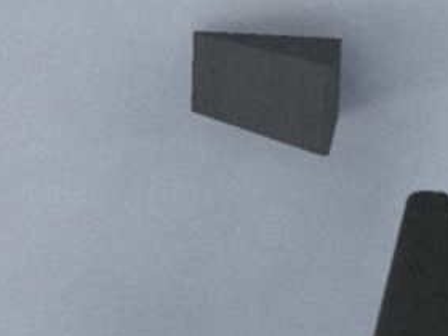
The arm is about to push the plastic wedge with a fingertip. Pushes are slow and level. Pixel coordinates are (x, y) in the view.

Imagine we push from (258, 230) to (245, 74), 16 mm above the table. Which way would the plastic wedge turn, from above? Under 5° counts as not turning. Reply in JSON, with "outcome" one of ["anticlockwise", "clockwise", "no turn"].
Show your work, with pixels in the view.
In the view, it goes mostly up.
The center of mass is at (282, 85).
The push's line passes left of the center of mass.
Pushing up, left of the center of mass, turns it clockwise.
Answer: {"outcome": "clockwise"}
